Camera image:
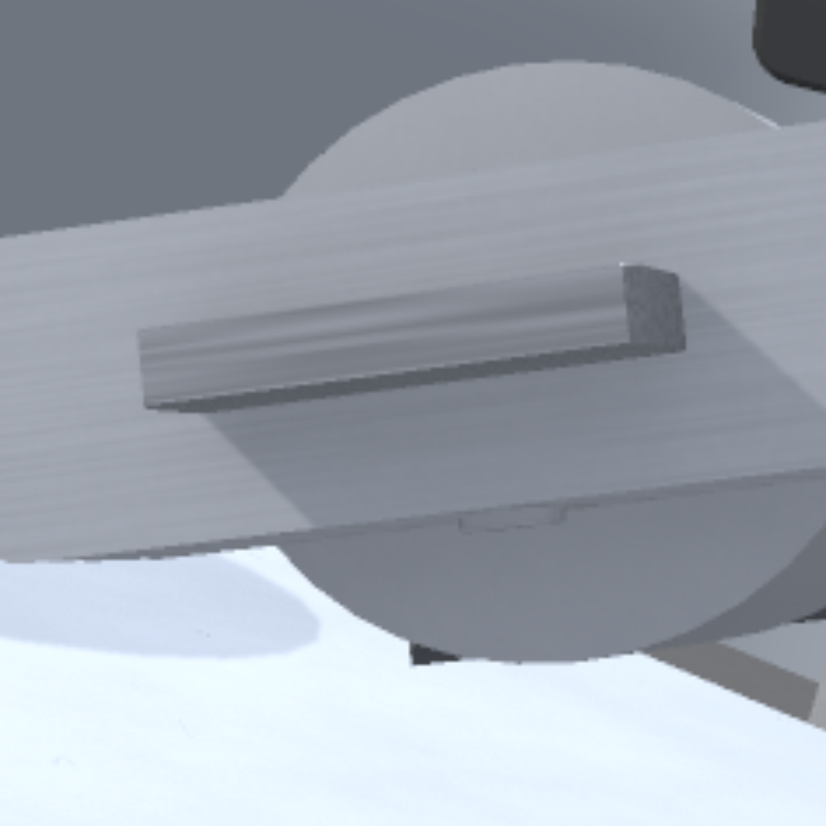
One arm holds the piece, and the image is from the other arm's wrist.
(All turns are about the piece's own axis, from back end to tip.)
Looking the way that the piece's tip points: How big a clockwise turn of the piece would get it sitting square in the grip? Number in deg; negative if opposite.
-24
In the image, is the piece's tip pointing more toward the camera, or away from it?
toward
